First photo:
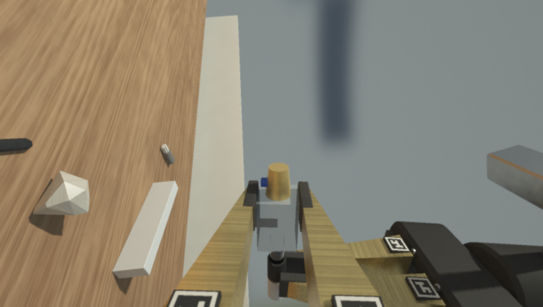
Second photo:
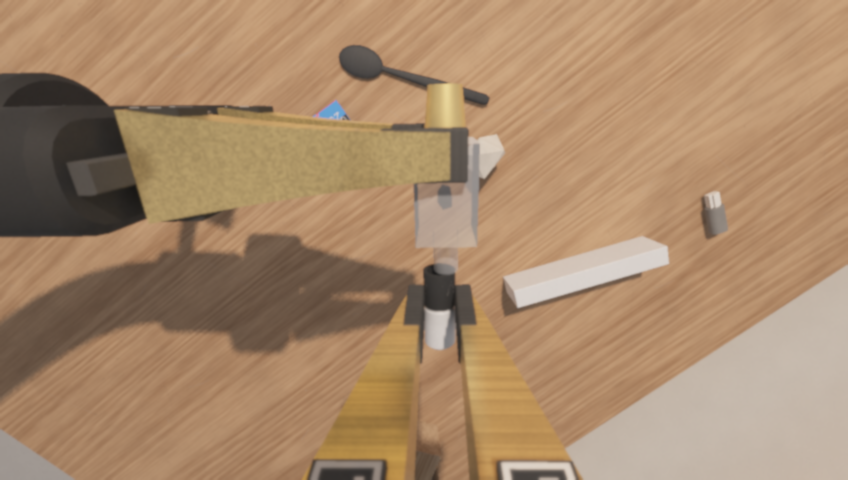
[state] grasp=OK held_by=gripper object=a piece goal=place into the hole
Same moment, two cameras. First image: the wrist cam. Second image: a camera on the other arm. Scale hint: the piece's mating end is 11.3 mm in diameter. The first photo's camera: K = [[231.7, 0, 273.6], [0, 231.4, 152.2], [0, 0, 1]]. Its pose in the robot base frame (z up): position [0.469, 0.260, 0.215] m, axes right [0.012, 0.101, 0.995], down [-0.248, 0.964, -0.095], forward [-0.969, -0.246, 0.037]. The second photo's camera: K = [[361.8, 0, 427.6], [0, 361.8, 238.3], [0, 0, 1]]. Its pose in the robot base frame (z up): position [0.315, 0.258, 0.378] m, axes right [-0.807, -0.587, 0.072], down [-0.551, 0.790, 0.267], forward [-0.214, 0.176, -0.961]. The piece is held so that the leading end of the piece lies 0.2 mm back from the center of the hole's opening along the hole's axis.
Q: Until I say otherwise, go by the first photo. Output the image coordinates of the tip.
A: (276, 255)
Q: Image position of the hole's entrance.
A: (276, 258)
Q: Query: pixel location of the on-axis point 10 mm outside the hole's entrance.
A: (276, 249)
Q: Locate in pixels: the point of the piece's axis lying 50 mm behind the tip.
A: (277, 205)
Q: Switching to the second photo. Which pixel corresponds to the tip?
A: (445, 269)
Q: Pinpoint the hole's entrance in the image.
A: (439, 269)
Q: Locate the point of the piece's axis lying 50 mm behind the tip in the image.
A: (445, 164)
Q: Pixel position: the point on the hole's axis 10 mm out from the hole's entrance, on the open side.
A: (439, 250)
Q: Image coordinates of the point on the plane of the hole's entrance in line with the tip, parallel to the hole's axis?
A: (445, 269)
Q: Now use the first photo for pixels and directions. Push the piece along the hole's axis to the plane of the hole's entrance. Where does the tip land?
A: (276, 255)
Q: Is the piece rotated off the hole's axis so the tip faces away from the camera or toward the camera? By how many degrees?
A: 0.0°
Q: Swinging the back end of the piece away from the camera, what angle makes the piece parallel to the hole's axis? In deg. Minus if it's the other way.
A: 0.0
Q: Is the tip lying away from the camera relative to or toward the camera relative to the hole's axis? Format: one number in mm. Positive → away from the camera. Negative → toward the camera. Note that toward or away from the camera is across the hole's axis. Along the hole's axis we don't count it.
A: 3.1
